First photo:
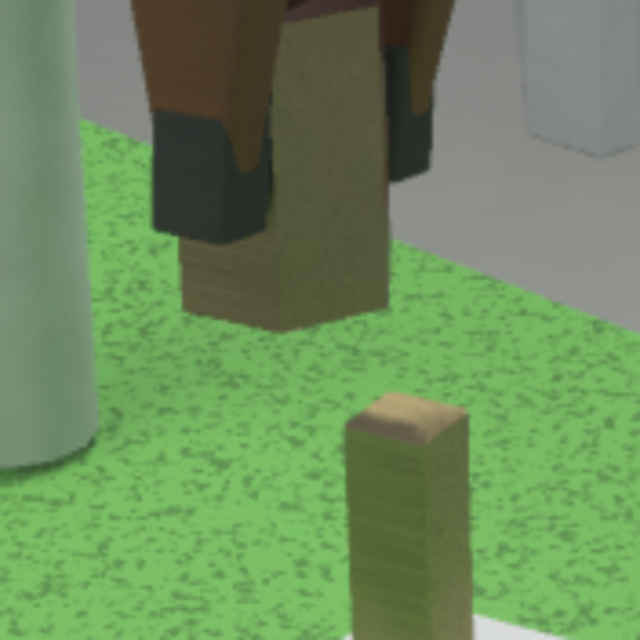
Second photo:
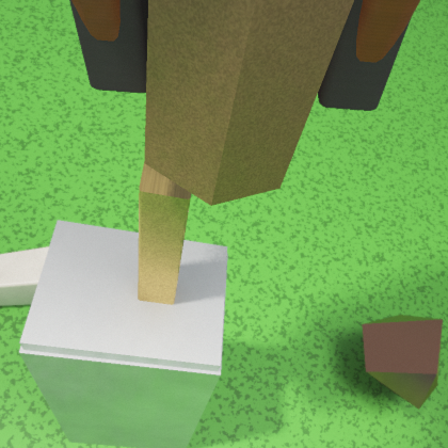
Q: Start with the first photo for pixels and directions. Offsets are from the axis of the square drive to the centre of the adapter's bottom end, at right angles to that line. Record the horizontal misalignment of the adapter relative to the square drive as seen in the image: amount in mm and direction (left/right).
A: 14.8 mm left
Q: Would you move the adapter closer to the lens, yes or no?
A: No
